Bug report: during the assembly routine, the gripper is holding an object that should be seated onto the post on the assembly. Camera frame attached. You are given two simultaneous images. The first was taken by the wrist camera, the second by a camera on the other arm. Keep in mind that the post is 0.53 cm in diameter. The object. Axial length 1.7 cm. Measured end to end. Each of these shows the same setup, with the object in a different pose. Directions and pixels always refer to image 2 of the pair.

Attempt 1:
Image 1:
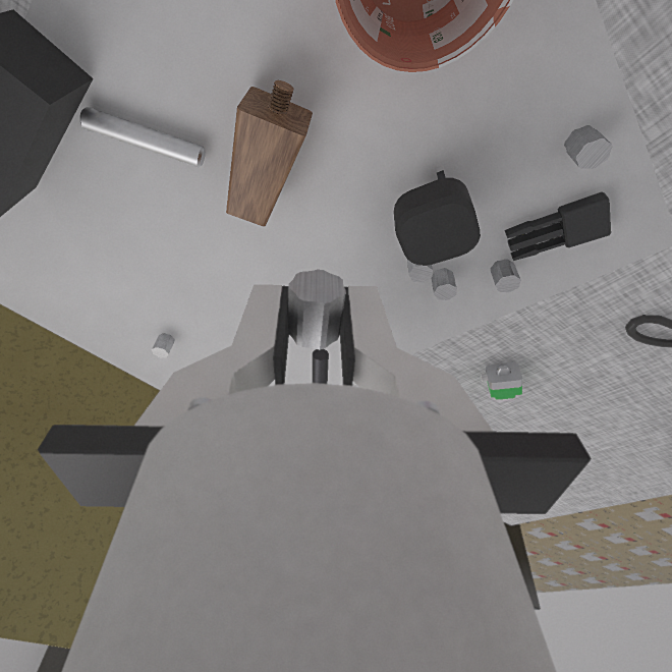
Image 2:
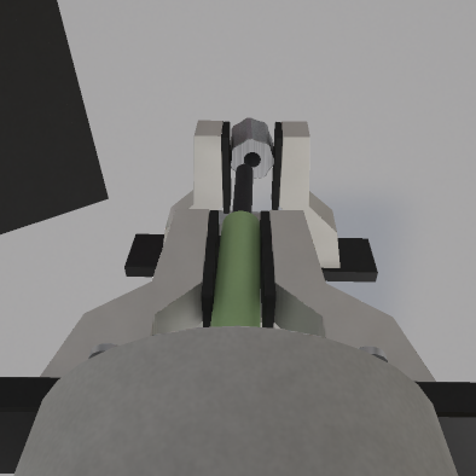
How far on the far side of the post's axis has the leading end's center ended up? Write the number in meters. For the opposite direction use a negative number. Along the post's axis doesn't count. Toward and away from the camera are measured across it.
0.002

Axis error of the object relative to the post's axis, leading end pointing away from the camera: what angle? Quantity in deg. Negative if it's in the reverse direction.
-2

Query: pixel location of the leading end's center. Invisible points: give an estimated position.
[252, 159]

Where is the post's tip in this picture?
[244, 171]

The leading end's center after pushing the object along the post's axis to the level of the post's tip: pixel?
[251, 178]

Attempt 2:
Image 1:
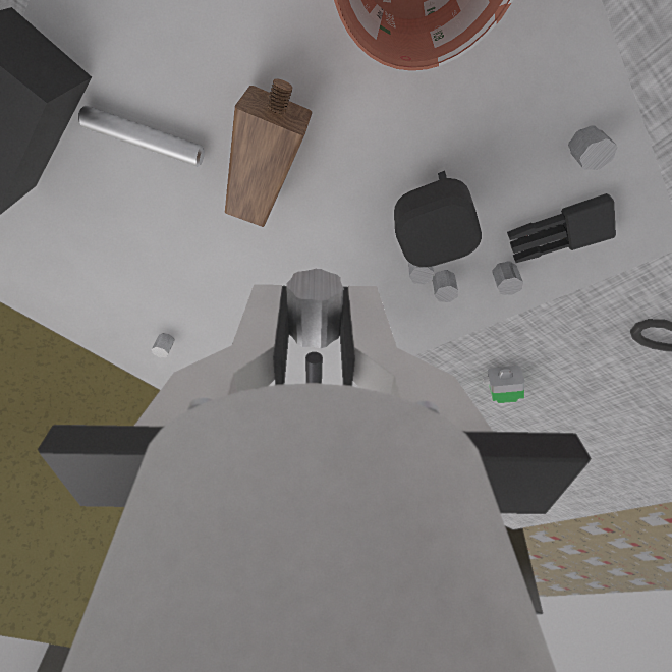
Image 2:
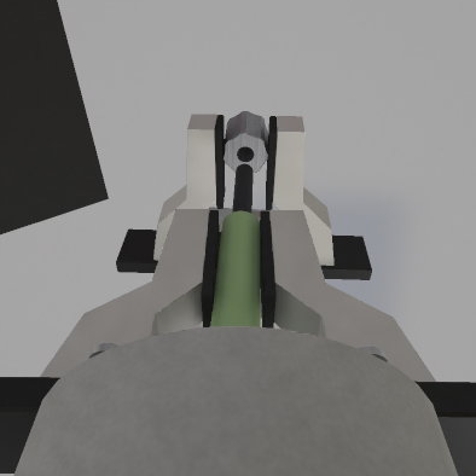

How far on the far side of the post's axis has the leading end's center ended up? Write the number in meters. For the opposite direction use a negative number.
0.000

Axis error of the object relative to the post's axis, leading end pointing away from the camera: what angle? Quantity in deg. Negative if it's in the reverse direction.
0

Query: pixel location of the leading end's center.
[245, 154]

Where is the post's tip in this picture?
[244, 171]

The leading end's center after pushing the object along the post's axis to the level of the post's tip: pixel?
[244, 171]

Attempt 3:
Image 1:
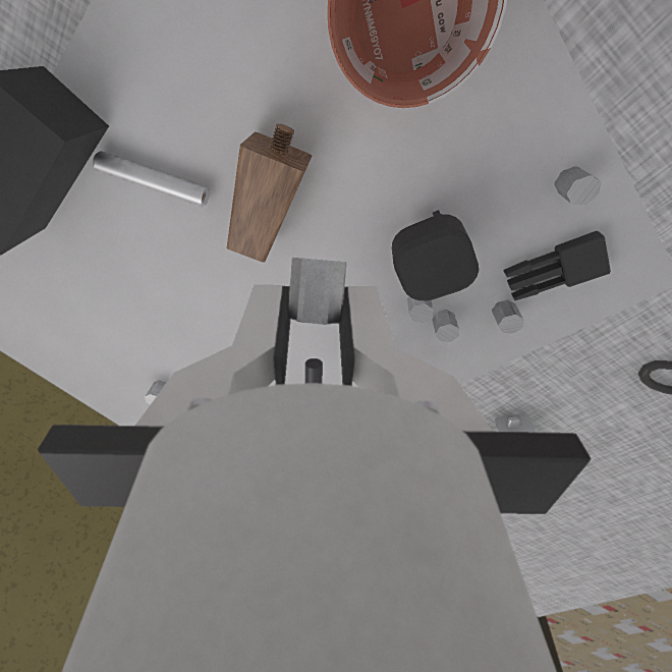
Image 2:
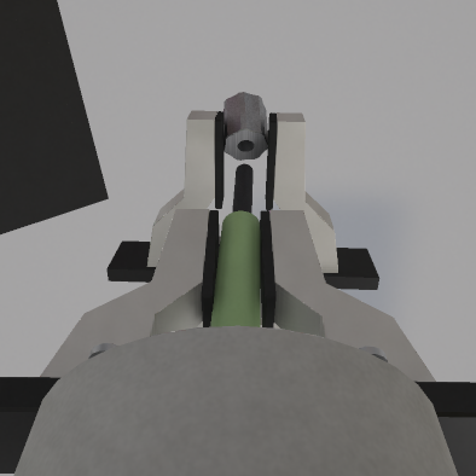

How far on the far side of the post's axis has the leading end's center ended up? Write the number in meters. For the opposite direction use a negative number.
-0.001

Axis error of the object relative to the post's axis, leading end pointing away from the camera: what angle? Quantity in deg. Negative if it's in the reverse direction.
21

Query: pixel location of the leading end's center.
[245, 146]

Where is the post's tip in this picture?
[244, 171]

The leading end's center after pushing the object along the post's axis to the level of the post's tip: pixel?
[244, 167]
